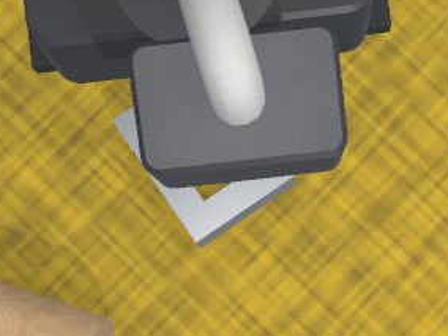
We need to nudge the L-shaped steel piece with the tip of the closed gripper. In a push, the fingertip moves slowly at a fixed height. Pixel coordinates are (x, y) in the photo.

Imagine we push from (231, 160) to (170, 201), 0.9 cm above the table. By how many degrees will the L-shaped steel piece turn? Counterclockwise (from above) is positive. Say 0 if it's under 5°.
0
